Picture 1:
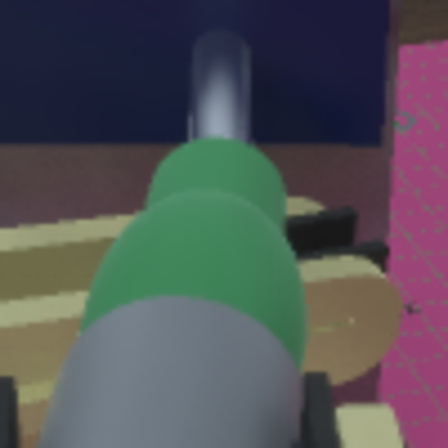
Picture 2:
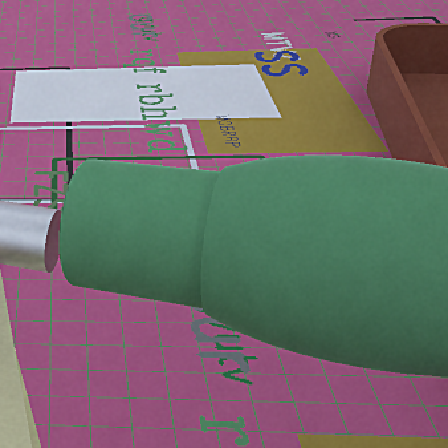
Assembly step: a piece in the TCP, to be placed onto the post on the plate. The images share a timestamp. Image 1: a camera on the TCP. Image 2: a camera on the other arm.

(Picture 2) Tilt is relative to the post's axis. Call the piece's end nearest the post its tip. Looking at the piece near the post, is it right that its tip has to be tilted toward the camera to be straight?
Yes

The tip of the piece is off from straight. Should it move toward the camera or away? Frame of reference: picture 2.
toward
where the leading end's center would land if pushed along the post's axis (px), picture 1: [218, 185]

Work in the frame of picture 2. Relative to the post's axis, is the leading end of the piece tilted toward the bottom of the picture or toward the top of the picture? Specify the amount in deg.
1° down

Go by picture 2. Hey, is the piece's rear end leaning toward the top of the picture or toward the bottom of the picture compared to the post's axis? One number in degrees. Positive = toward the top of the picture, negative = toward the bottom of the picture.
1
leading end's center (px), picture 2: [81, 222]
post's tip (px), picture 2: [54, 241]

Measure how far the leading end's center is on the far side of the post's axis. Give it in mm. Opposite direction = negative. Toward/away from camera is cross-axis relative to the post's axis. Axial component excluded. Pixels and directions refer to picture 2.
-2.3

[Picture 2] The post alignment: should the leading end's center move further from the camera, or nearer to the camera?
further
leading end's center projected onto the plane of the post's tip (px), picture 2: [53, 217]
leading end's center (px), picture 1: [217, 200]

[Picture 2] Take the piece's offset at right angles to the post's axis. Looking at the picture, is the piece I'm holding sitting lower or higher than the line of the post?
higher

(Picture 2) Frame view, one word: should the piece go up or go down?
down
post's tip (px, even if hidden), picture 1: [219, 212]
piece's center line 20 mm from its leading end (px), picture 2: [245, 244]
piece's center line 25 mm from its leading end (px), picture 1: [200, 297]
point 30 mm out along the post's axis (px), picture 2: [299, 283]
